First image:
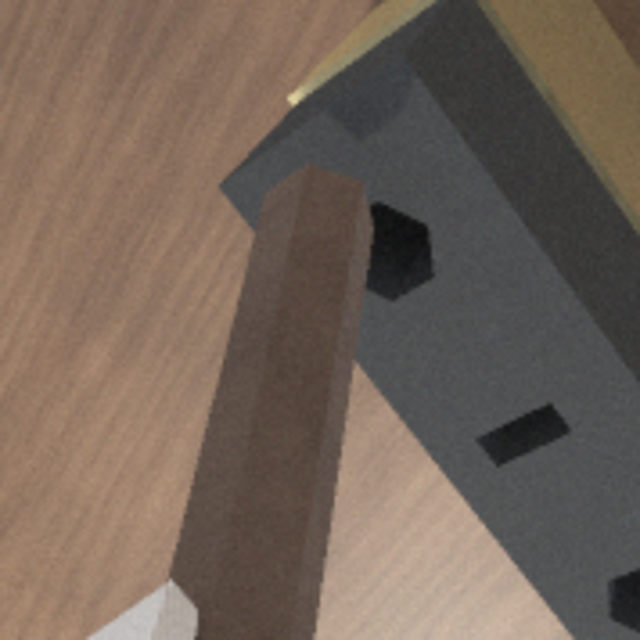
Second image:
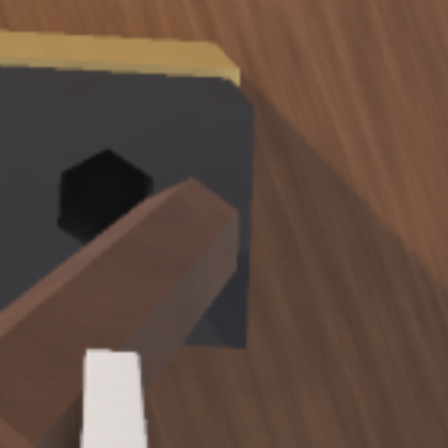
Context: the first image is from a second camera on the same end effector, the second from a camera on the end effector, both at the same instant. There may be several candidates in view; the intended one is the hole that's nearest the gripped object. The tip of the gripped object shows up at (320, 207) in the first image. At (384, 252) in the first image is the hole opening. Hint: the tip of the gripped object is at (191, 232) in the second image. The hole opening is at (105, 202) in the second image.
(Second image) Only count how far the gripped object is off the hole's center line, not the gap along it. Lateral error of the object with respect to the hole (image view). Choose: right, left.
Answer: Right
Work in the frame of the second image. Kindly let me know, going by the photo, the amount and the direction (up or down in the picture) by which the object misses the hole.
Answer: Down, 2.3 mm
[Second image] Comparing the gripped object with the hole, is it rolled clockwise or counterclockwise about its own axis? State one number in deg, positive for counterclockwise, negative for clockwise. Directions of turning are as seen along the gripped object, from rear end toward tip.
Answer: 0
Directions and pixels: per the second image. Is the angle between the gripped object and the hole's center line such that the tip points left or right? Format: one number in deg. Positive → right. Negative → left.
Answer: +16
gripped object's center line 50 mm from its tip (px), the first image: (278, 422)
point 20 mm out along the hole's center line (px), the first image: (353, 304)
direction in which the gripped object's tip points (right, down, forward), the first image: [0.13, -0.69, 0.72]
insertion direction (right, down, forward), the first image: [0.31, -0.50, 0.81]
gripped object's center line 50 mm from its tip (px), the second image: (112, 313)
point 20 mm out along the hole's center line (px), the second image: (104, 229)
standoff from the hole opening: 11.5 mm
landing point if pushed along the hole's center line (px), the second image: (187, 216)
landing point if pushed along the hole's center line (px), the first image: (340, 180)
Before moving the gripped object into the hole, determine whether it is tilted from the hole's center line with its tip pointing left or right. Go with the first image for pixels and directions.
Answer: left
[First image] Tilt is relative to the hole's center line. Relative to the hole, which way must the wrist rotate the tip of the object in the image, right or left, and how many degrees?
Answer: Right, 10 degrees
